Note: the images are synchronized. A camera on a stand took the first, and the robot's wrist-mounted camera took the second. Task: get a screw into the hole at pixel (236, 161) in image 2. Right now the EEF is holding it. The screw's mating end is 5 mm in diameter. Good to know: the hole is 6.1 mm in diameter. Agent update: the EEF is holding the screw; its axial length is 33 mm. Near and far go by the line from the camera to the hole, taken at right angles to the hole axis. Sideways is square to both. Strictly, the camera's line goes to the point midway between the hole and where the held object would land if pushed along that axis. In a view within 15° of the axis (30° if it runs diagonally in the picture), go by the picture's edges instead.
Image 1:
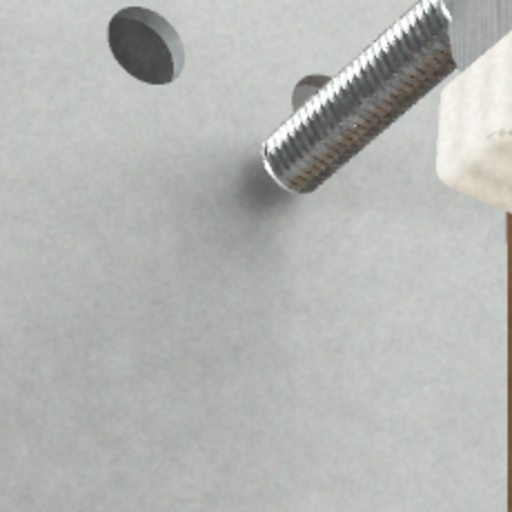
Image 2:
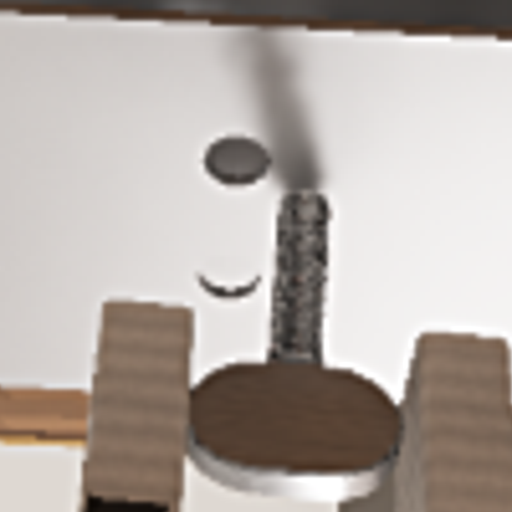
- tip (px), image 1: [290, 163]
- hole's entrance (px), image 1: [328, 112]
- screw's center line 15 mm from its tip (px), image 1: [415, 54]
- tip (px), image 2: [304, 208]
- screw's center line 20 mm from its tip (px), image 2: [295, 364]
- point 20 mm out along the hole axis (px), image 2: [228, 319]
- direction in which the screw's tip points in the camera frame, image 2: [0.09, -0.73, 0.68]
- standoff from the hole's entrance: 1.5 mm
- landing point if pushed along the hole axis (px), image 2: [304, 197]
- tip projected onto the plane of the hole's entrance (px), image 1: [279, 173]
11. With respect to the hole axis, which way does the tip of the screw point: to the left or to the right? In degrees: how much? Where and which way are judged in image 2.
right, 2°
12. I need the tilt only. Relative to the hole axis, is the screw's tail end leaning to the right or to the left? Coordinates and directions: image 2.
left
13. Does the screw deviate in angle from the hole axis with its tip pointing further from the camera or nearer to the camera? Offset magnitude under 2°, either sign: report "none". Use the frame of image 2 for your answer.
none
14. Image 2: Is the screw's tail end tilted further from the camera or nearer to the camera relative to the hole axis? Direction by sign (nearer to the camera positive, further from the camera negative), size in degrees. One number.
1
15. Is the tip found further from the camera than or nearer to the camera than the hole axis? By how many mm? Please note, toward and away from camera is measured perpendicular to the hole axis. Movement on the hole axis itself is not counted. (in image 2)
further, 4.0 mm
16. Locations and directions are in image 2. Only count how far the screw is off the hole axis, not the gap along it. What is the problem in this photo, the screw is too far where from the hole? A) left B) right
B
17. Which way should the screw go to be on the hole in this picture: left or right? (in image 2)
left
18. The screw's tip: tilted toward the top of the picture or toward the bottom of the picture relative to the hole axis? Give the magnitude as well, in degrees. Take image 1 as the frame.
0°
